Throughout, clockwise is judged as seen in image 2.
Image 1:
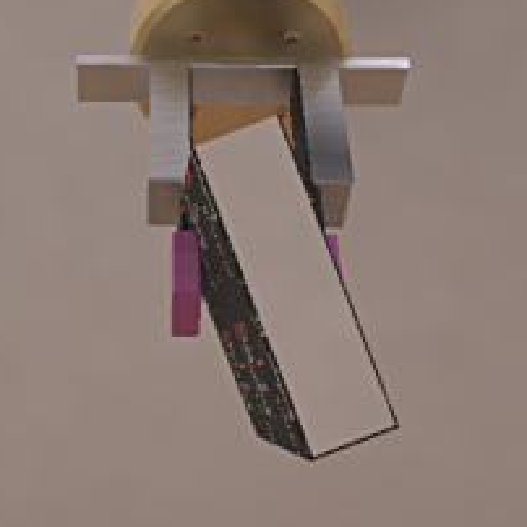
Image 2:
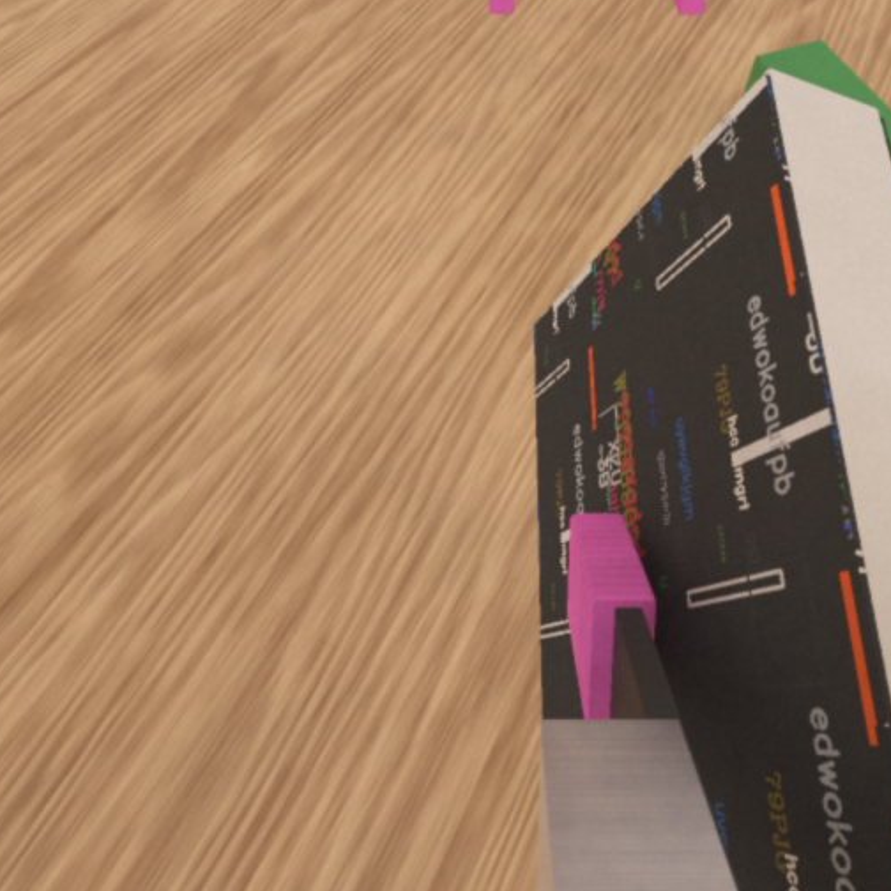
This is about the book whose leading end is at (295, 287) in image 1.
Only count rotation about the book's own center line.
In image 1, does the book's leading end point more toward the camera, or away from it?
toward
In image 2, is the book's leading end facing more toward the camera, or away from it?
away
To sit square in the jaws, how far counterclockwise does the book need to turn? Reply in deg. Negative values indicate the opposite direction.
22
